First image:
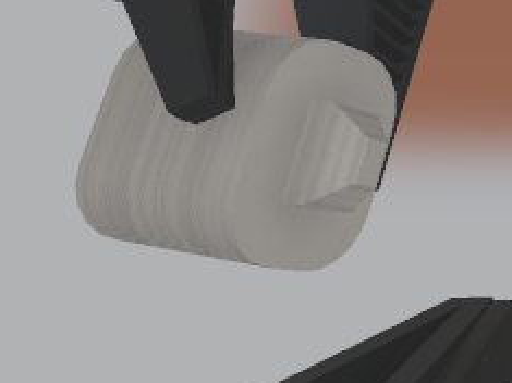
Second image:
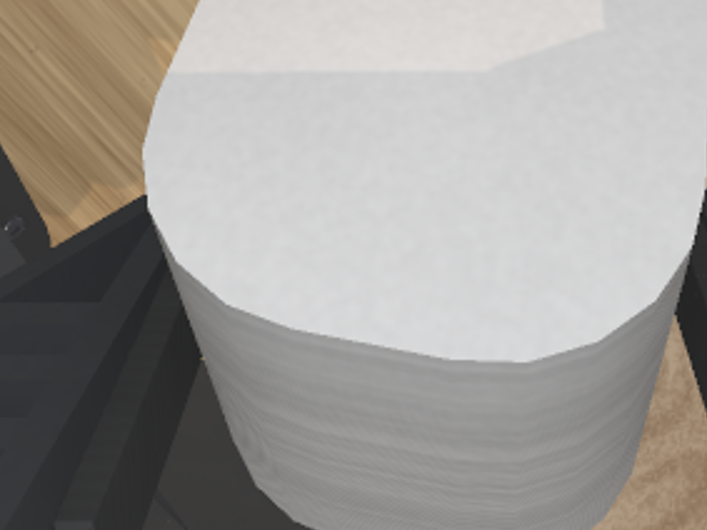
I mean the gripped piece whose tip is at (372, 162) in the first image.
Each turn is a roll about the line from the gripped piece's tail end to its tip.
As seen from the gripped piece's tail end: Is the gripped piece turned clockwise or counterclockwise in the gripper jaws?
clockwise
